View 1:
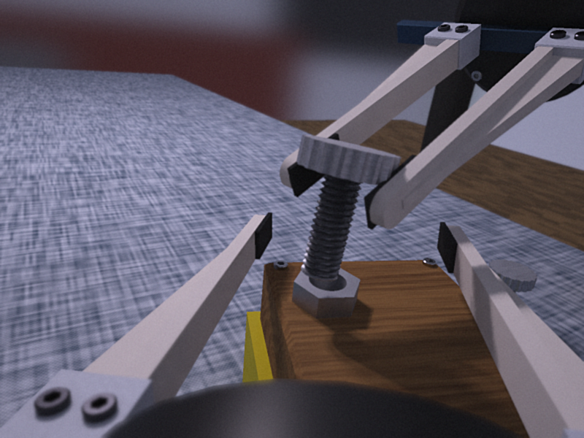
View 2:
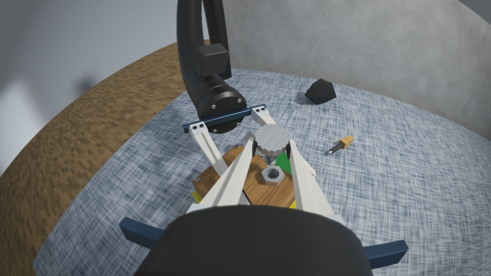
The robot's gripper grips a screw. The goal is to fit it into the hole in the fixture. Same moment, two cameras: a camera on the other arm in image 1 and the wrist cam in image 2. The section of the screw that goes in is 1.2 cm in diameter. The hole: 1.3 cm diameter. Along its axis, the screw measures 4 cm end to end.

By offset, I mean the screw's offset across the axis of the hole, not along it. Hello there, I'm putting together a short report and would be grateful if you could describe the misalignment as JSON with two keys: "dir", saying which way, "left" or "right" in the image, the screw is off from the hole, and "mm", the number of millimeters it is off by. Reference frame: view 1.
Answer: {"dir": "left", "mm": 3.1}
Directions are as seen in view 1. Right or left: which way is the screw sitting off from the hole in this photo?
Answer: left
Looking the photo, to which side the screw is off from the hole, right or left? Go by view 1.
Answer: Left
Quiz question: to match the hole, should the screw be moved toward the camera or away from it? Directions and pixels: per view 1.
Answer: Away from it
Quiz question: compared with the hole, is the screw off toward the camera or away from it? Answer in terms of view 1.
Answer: Toward it
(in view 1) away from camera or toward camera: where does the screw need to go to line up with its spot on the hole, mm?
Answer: away from camera, 10.1 mm
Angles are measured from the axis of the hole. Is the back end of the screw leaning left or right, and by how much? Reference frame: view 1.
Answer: Right, 6°
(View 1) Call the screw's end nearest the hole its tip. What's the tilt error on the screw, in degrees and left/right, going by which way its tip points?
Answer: 6° left
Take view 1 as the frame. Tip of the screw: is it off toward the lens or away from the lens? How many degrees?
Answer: Toward the lens, 9°
